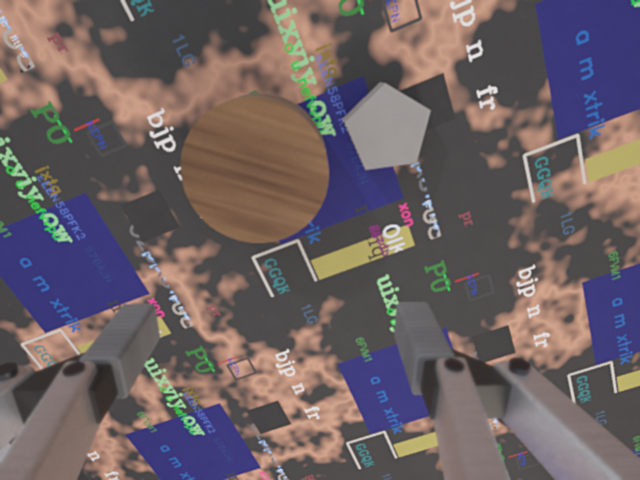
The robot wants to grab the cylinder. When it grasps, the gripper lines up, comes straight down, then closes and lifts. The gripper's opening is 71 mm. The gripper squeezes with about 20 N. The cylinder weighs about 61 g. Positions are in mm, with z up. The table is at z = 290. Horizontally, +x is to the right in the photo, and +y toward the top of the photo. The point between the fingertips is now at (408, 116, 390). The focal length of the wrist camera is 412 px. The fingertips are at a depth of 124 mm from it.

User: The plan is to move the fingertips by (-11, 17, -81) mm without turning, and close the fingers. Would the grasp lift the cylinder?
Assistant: Yes

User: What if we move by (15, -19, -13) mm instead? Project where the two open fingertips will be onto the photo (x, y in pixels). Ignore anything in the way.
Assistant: (222, 347) and (426, 345)

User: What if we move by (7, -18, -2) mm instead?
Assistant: (189, 363) and (409, 361)

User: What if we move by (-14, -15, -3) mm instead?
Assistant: (122, 356) and (345, 354)
